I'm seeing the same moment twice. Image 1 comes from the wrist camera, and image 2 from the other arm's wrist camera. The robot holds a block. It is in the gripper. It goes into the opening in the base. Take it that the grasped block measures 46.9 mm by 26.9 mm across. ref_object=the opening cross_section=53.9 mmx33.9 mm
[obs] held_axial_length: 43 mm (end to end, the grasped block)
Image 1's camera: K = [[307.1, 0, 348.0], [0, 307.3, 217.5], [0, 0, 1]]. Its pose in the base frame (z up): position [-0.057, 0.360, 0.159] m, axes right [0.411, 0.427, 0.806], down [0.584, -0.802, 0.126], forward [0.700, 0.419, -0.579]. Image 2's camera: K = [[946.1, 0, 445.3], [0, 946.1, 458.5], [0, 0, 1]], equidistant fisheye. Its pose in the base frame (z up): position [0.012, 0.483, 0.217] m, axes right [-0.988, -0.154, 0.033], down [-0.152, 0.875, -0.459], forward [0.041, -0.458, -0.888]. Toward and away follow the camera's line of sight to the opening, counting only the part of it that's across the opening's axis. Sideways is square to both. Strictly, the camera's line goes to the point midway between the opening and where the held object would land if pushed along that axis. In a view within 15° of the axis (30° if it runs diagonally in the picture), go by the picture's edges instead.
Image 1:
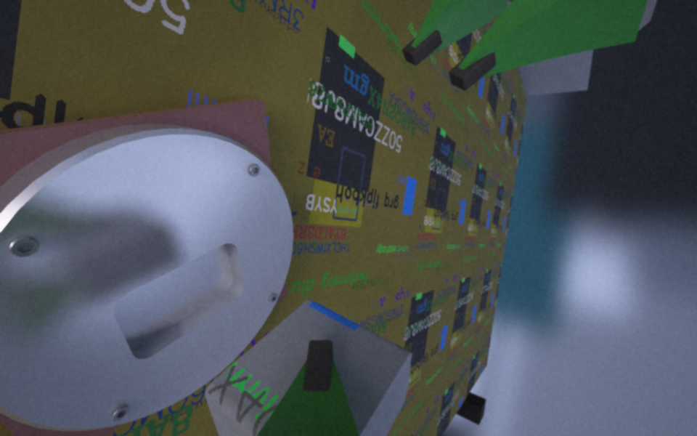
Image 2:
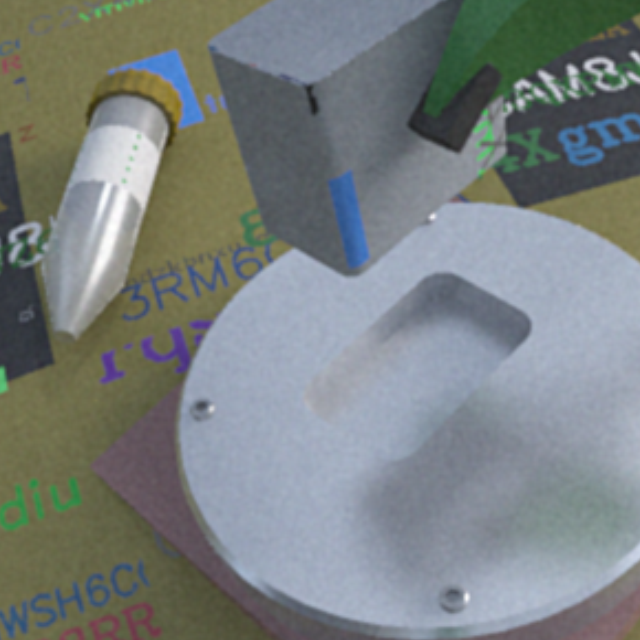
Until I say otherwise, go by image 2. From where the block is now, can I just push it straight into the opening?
Yes. It's lined up and straight, so slide it straight in.
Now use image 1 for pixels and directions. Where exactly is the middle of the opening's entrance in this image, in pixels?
[190, 296]
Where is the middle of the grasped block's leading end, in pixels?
[270, 361]
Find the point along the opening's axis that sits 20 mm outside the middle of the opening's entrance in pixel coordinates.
[217, 316]
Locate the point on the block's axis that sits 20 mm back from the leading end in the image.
[313, 392]
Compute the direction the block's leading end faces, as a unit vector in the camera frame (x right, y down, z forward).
[-0.82, -0.27, 0.51]
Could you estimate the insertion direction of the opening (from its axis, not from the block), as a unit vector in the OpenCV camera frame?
[-0.82, -0.27, 0.51]
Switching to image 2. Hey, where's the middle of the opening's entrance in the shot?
[418, 358]
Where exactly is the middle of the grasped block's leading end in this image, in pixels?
[386, 185]
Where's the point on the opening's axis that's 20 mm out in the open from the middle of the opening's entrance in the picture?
[409, 302]
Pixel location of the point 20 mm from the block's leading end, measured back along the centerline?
[372, 105]
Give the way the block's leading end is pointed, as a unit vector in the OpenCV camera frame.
[0.09, 0.54, 0.84]
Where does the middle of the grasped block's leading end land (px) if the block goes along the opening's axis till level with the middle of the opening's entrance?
[416, 352]
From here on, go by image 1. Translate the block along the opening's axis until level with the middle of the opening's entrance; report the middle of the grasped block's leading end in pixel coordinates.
[189, 301]
